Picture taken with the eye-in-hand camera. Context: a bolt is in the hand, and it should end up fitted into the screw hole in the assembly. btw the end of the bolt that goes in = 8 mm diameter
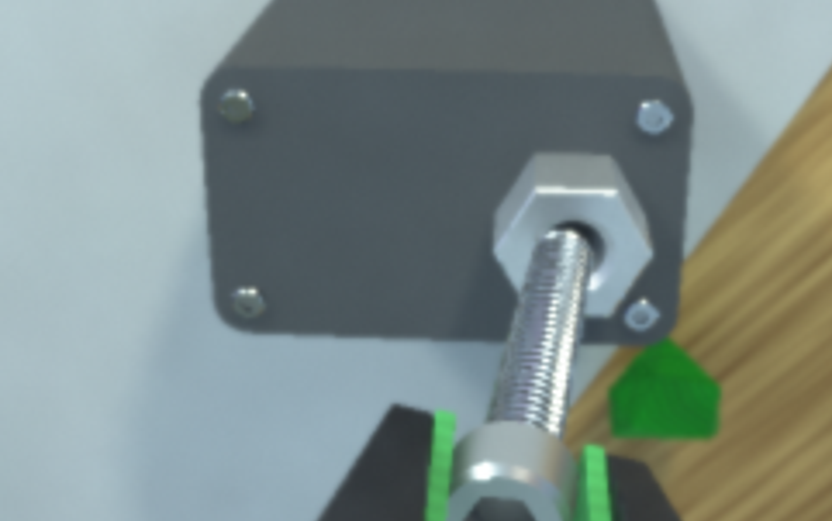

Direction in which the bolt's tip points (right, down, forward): [0.15, -0.39, 0.91]
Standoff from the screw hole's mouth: 5.8 mm
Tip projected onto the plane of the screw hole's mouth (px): [561, 239]
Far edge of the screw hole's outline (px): [574, 285]

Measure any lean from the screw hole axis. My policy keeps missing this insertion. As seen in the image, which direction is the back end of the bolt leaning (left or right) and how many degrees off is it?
Left, 7 degrees

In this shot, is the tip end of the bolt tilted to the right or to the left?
It's tilted to the right.
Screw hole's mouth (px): [573, 255]
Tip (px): [562, 258]
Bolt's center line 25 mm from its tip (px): [539, 360]
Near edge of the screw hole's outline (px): [571, 224]

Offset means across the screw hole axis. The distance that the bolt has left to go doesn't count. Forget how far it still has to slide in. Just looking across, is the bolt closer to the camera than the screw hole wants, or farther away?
closer

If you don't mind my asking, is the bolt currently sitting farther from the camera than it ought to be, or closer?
closer

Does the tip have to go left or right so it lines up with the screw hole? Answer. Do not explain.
Right
